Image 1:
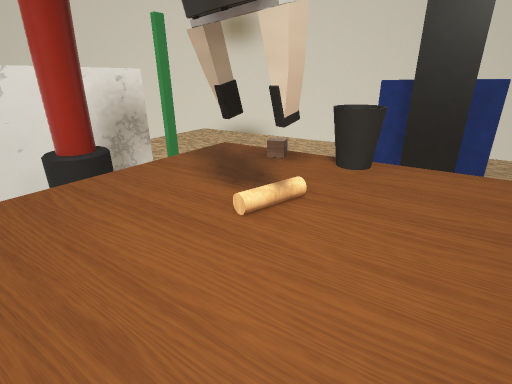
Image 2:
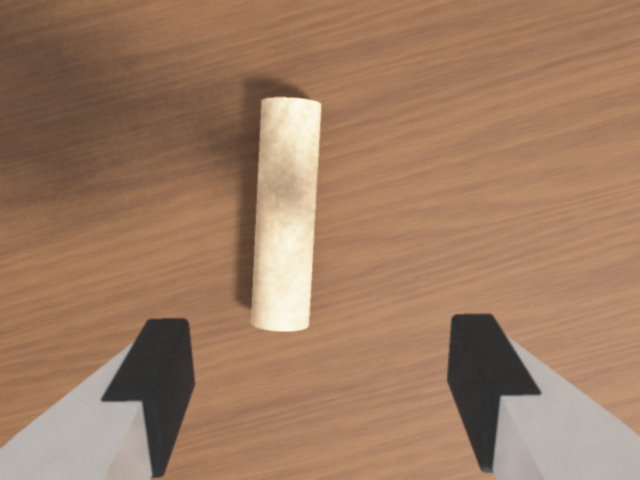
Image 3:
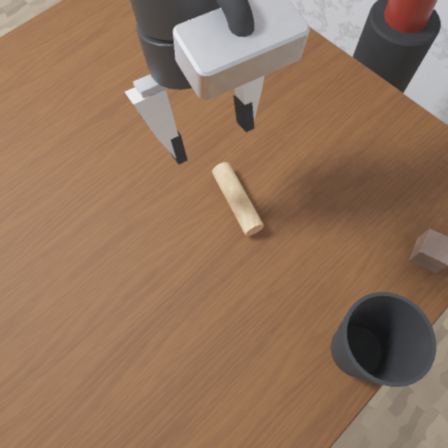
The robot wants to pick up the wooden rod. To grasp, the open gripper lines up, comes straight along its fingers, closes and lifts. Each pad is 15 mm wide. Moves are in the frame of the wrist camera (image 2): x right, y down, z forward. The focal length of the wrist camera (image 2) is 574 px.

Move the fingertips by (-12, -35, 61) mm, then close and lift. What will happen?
The fingers miss it, and close on air.
